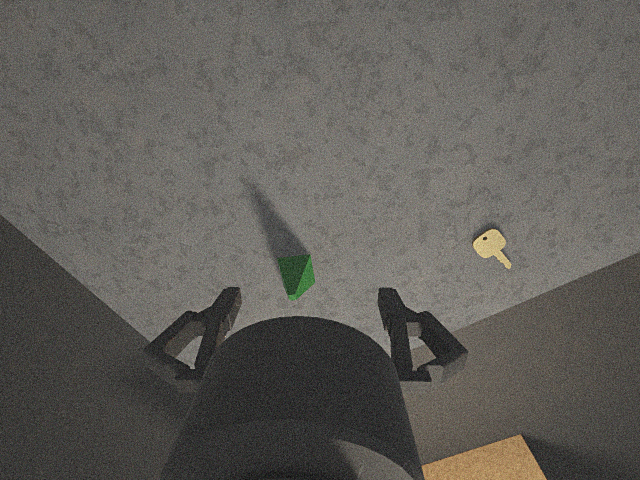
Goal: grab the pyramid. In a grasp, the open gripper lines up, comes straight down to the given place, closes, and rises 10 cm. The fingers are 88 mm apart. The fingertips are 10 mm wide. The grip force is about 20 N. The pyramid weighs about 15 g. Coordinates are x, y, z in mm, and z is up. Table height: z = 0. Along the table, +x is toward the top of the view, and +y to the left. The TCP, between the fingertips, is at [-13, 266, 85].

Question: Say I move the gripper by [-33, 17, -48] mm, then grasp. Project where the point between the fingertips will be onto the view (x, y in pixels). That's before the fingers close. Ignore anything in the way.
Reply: [291, 293]

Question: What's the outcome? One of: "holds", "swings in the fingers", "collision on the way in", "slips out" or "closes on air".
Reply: holds

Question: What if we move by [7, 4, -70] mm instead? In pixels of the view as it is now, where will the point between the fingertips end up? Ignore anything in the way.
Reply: [308, 237]

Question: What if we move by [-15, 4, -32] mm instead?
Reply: [305, 286]
